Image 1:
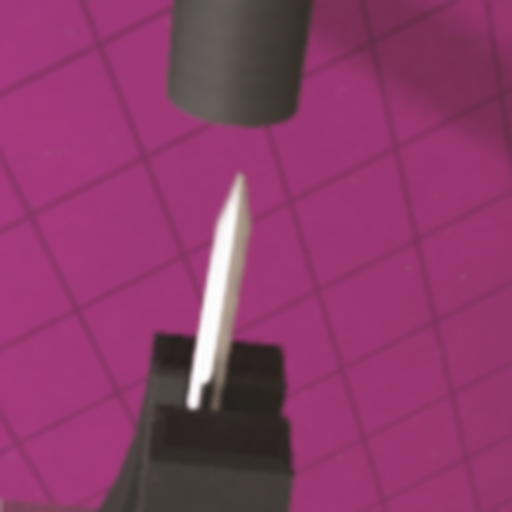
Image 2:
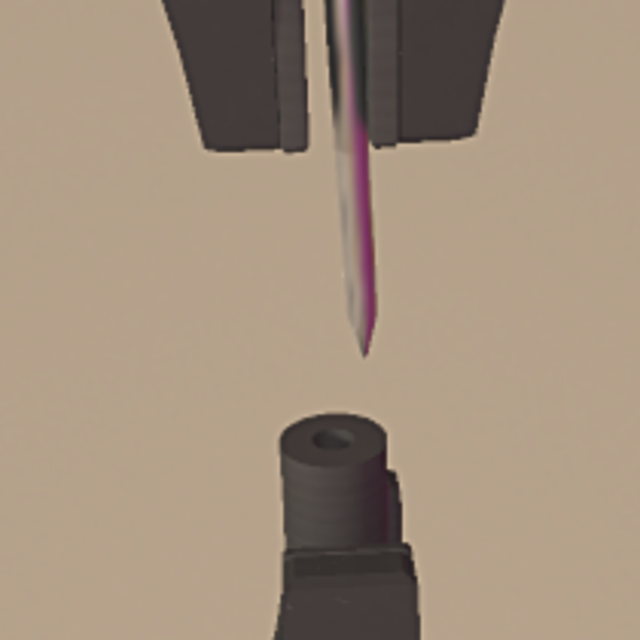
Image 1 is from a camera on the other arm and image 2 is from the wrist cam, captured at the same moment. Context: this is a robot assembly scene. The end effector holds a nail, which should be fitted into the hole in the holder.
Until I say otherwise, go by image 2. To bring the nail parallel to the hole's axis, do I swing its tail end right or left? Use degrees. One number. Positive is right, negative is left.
2
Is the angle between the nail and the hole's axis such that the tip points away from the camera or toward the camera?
Away
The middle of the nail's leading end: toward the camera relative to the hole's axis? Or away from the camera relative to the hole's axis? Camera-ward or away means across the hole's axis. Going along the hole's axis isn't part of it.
Away
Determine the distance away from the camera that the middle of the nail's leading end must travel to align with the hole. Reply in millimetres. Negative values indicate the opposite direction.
-2
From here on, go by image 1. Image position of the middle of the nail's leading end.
[241, 173]
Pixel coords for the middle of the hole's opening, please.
[232, 98]
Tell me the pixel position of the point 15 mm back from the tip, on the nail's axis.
[214, 338]
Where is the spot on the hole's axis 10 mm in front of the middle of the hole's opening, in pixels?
[218, 221]
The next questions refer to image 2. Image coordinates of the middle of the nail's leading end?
[365, 356]
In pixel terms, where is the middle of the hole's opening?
[333, 439]
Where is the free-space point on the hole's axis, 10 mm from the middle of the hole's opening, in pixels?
[329, 337]
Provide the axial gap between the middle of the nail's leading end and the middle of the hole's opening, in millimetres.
7
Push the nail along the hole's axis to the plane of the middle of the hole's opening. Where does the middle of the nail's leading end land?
[366, 429]
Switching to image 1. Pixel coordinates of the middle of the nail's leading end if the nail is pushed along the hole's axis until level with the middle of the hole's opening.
[252, 84]
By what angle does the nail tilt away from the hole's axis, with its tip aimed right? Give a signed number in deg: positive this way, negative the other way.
2
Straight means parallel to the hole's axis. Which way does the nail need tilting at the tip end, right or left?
Left
